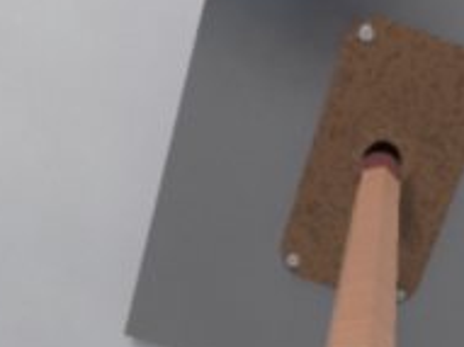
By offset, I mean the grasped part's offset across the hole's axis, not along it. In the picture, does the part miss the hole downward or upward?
It misses upward in the picture.
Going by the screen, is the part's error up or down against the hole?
The error is up on the screen.
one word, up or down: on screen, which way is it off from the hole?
up
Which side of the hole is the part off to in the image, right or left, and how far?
Left, 2 mm
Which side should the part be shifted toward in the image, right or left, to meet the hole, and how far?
Right, 2 mm
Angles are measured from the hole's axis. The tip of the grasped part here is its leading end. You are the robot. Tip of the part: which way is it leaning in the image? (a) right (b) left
a
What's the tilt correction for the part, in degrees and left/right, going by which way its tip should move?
3° left
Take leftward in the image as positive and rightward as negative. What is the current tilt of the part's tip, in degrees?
-3°
